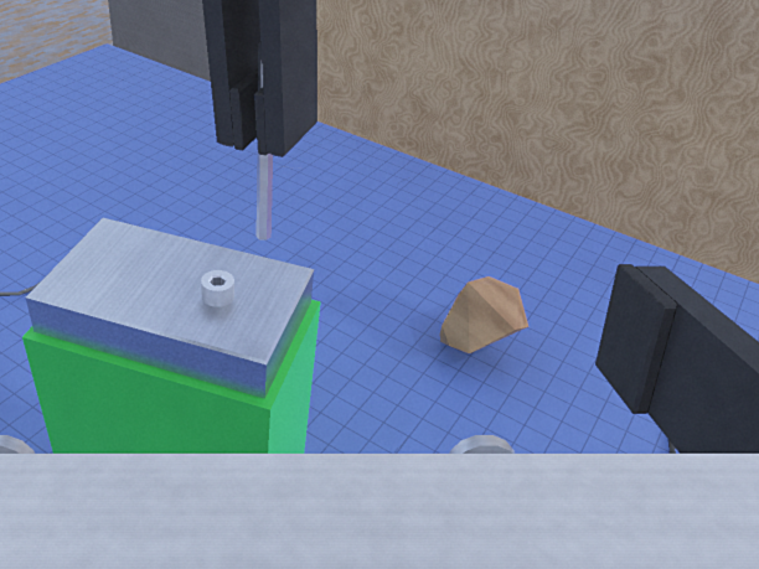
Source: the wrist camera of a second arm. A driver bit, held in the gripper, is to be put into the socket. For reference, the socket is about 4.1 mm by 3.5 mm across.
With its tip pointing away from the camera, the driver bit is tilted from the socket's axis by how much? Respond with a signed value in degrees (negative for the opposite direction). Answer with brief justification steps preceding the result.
If it were straight, the driver bit would be seen about 54° from end-on
It's seen about 66° from end-on
Its rear end leans 66 - 54 = 12° farther from the camera, so its tip points closer to the camera
Final answer: -12
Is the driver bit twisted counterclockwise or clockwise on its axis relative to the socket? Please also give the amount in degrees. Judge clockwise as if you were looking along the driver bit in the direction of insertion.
Unclear from this view: somewhere between 38 degrees clockwise and 5 degrees clockwise. I'd look again from closer, or from another side.
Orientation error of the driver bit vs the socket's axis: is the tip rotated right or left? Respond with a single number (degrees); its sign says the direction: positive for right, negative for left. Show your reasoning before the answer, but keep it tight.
Tip at [263, 237]
10 mm back along its center line: [264, 198]
If it were straight, that would be at [264, 202]
The difference has a component of 0.4 px left
At about 4.29 px/mm, that's 0.4 / 4.29 = 0.1 mm
Its rear end leans asin(0.1 / 10) = 1° that way, so its tip points right
Final answer: 1
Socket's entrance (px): [217, 280]
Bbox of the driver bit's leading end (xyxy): [256, 234, 270, 240]
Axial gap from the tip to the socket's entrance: 14.6 mm
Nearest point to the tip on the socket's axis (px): [217, 233]
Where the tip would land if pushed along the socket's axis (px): [261, 284]
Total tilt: 11 degrees
